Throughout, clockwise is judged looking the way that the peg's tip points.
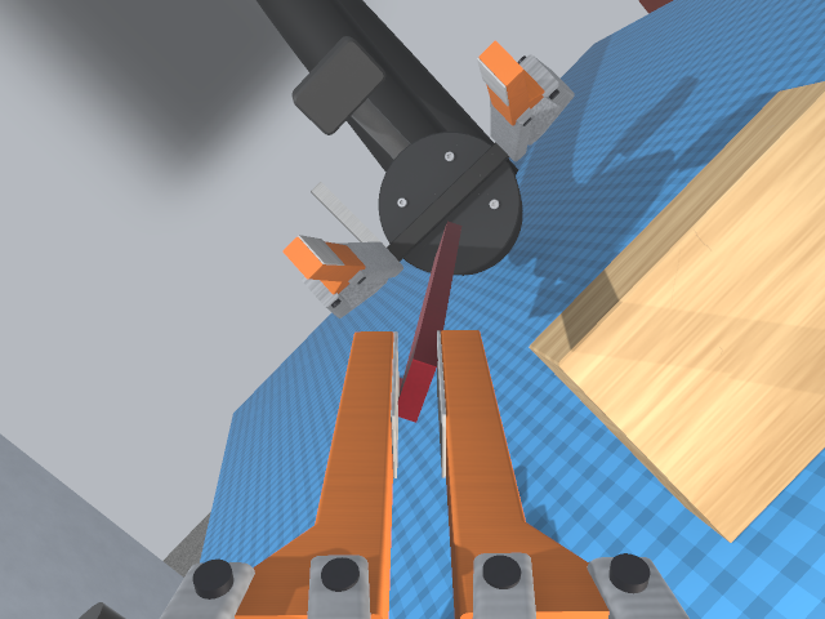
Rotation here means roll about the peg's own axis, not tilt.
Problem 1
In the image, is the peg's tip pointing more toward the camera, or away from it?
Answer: Away

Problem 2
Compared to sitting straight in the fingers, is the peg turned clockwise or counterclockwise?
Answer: Clockwise

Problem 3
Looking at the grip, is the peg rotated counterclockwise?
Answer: No
